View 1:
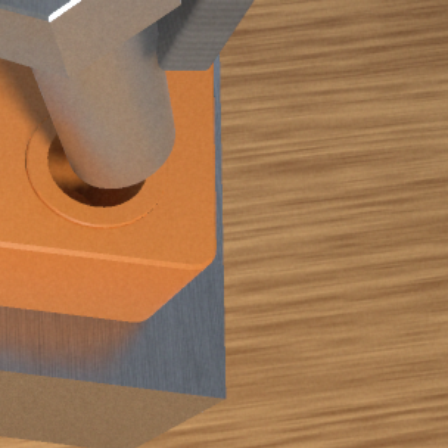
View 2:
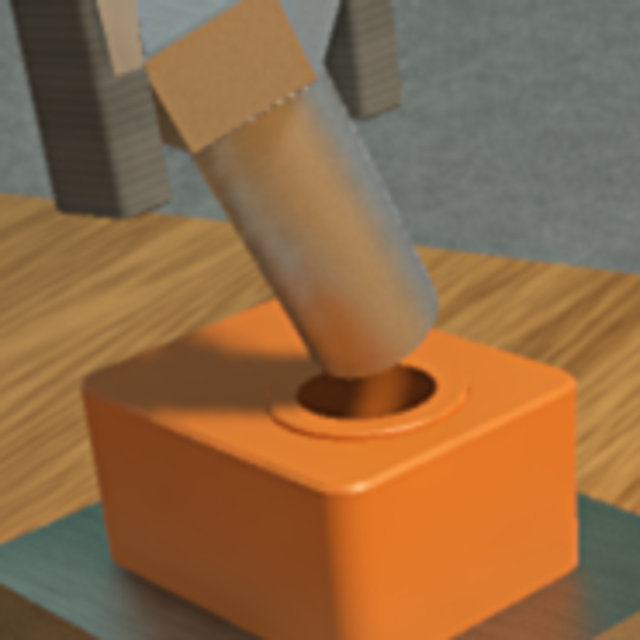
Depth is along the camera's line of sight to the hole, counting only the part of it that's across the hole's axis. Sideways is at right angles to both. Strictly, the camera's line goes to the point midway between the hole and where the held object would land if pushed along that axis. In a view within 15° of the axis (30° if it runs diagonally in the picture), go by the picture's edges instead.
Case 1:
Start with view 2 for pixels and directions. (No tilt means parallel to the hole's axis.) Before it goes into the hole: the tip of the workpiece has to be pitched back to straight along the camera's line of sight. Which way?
Toward the lens
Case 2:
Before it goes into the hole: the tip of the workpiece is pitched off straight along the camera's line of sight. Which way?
Away from the lens
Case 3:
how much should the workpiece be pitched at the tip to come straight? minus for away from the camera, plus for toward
+22°
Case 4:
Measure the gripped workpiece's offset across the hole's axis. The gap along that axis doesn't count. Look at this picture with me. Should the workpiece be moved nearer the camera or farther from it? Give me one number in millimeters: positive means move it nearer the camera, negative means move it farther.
-0.9 mm
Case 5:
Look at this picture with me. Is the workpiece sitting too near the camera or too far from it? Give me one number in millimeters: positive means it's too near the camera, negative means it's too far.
+0.9 mm
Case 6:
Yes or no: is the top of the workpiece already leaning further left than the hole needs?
yes
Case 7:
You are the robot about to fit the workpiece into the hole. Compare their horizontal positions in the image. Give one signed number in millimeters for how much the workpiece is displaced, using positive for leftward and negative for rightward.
-2.0 mm
